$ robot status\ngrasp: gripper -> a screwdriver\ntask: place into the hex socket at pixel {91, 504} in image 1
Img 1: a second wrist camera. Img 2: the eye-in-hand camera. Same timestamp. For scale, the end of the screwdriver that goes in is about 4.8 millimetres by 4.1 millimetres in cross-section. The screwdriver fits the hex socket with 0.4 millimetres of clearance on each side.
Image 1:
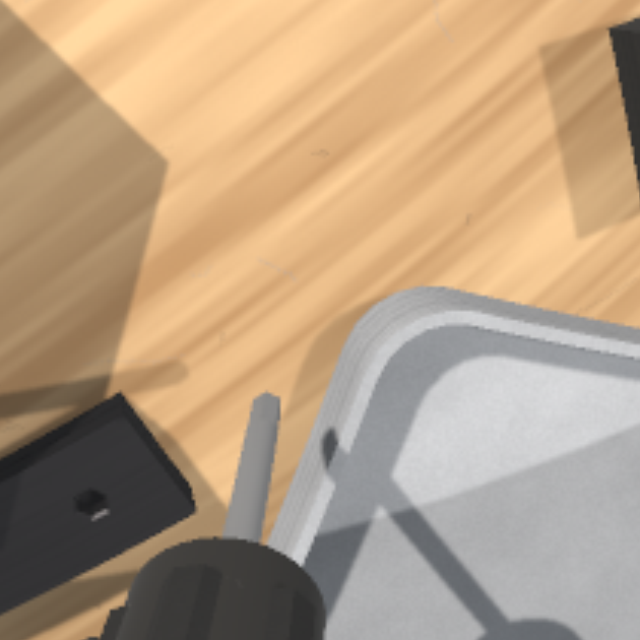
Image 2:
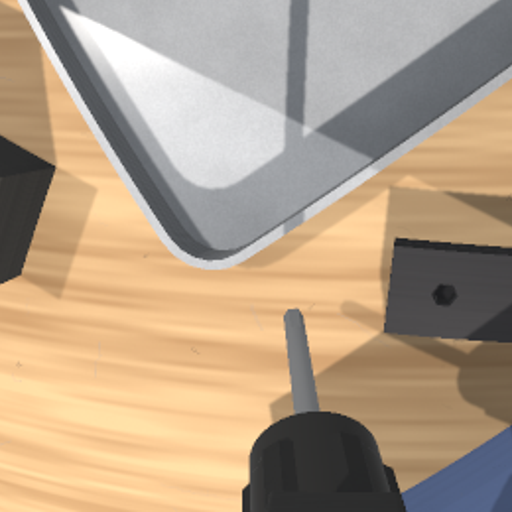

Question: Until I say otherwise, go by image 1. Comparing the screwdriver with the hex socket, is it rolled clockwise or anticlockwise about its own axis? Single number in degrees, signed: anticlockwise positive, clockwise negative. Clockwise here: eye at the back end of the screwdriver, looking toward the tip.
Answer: 5
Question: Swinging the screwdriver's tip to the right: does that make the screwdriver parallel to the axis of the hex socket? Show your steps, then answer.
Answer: Tip at [267, 404]
50 mm back along its center line: [232, 584]
If it were straight, that would be at [345, 574]
The difference has a component of 112.3 px to the left
At about 8.85 px/mm, that's 112.3 / 8.85 = 12.7 mm
Its back end leans asin(12.7 / 50) = 15° that way, so its tip points to the right
Answer: No
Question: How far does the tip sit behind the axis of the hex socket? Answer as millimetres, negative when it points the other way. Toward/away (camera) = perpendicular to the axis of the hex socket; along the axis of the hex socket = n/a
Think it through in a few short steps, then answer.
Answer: Image 1: tip at [267, 404], hex socket at [91, 504]
Image 2: tip at [293, 315], hex socket at [444, 294]
Let g be the gap along the axis, d the offset away from image 1's camera, and s the offset to the right in image 1
s ≈ 31.6 mm
In image 1 it looks -14.3 mm out along the axis: 0.5 g + 0.85 d - 0.15 s = -14.3
In image 2 it looks -1.7 mm out along the axis: 0.3 g - 0.74 d - 0.6 s = -1.7
Solving: g = 12.2 mm, d = -18.4 mm
Answer: -18.4
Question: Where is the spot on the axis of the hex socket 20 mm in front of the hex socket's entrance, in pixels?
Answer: [95, 565]
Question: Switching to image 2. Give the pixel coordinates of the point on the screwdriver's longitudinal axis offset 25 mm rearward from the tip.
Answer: [300, 368]
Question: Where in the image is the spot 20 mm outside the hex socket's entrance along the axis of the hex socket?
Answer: [449, 320]
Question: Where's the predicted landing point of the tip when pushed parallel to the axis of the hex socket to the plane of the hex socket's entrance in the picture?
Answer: [300, 300]
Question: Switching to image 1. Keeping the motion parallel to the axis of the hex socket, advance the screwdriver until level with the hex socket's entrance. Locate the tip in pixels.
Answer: [254, 374]
